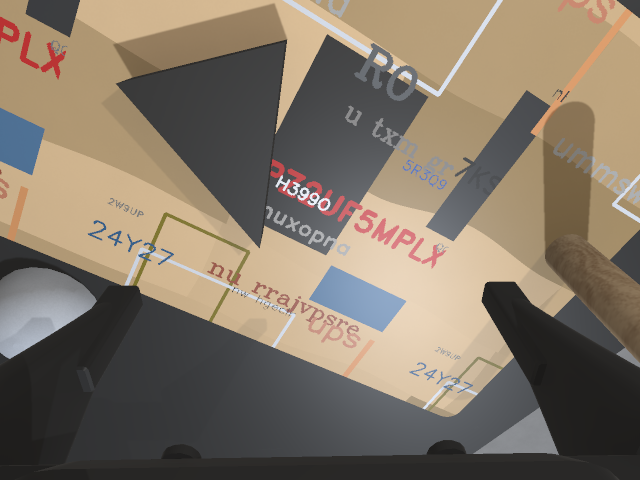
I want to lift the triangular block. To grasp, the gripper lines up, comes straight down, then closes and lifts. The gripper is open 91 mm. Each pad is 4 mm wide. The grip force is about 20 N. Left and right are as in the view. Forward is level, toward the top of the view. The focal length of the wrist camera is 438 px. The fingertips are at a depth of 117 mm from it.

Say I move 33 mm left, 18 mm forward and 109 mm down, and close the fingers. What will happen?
It's held firmly, and lifts cleanly.

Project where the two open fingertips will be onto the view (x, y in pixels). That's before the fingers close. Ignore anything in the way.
(144, 130) and (339, 129)

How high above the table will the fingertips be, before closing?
5 mm

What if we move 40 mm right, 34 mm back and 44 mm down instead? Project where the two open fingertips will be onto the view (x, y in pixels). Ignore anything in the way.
(298, 301) and (528, 299)

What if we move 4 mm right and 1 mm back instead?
(157, 298) and (496, 294)

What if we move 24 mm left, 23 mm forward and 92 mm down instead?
(148, 128) and (361, 127)

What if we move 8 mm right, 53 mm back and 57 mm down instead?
(228, 321) and (435, 319)
